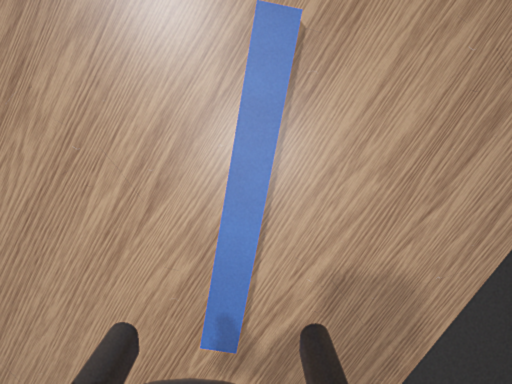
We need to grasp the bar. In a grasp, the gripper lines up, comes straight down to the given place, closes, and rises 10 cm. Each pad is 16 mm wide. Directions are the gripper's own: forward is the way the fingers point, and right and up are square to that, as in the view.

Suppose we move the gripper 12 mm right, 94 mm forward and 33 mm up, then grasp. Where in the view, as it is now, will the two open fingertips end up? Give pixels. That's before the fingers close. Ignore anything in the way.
(207, 195) and (296, 197)

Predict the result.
It's held firmly, and lifts cleanly.

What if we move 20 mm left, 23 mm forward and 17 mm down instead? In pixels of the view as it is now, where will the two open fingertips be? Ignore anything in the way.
(117, 335) and (245, 336)
